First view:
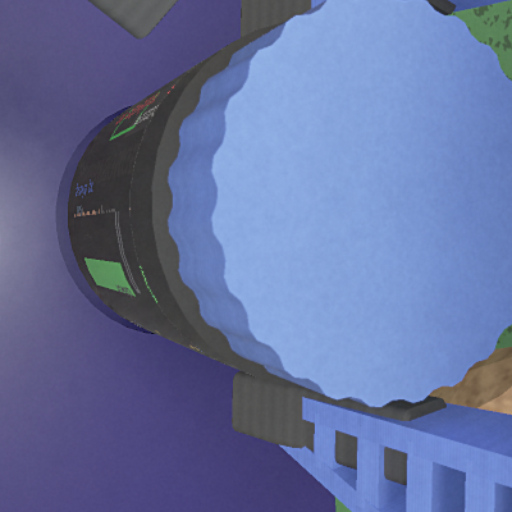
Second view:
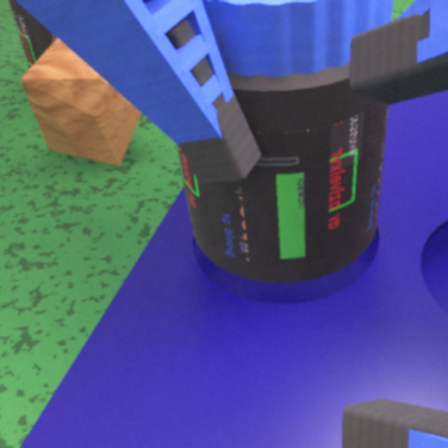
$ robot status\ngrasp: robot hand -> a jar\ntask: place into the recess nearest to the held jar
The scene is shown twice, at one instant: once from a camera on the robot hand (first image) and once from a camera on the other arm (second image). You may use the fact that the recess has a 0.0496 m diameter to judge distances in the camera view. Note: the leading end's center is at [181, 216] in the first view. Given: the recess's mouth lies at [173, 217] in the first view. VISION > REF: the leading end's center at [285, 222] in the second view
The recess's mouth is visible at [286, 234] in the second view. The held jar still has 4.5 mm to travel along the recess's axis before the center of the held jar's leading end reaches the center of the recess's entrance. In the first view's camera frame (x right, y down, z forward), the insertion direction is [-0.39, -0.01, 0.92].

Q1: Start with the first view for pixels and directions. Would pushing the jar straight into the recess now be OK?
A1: Yes. It's lined up and straight, so push it straight in.
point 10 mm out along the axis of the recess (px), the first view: [191, 216]
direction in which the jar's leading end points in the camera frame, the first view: [-0.38, -0.01, 0.92]
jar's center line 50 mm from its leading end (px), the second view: [276, 32]
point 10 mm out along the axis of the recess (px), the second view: [284, 205]
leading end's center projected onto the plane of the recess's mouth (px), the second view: [285, 235]
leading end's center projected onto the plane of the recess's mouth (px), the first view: [173, 217]

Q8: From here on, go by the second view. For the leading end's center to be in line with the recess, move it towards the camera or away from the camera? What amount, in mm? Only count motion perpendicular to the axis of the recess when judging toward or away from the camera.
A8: 0 mm
